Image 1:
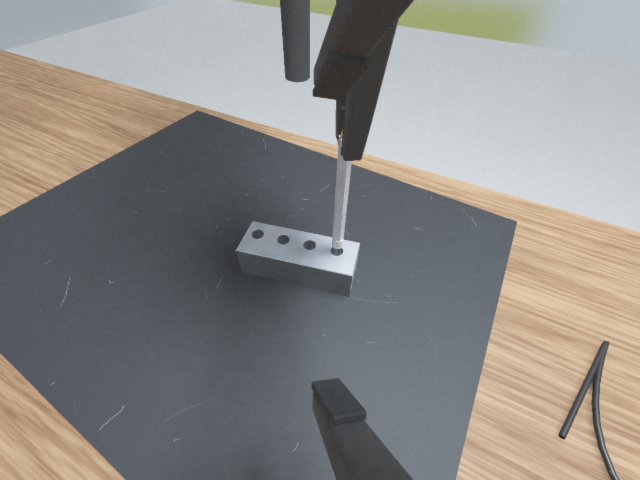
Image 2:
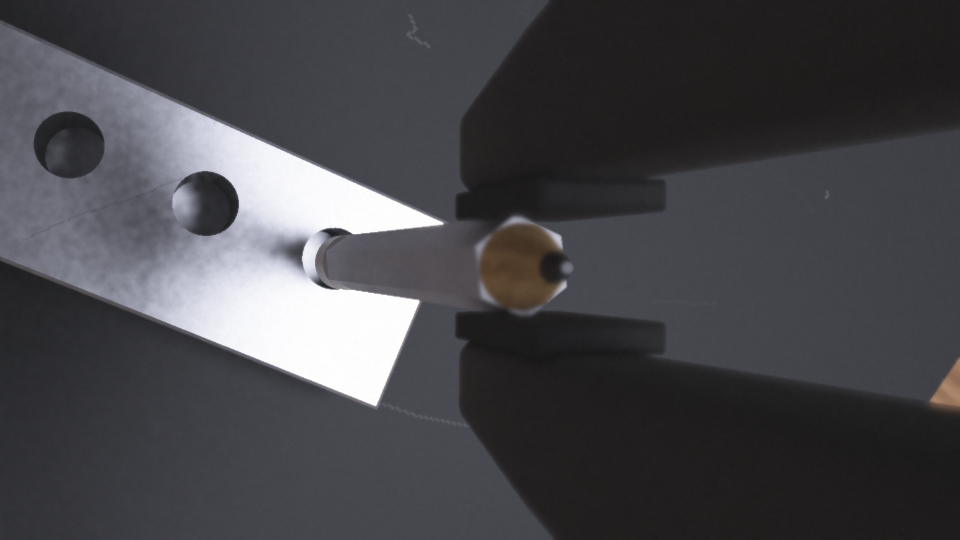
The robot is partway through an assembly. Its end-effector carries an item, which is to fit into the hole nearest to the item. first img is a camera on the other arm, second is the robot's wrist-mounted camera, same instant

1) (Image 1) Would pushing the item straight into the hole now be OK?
Yes. It's lined up and straight, so slide it straight in.
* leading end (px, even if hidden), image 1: [337, 245]
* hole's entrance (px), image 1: [336, 250]
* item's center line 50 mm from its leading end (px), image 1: [341, 198]
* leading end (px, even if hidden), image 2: [340, 262]
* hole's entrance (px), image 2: [334, 258]
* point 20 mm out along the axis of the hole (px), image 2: [354, 258]
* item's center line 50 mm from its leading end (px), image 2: [405, 264]
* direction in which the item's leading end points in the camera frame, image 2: [-0.28, -0.01, 0.96]
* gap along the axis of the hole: 7.1 mm
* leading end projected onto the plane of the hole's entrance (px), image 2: [333, 262]
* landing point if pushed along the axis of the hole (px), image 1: [336, 251]
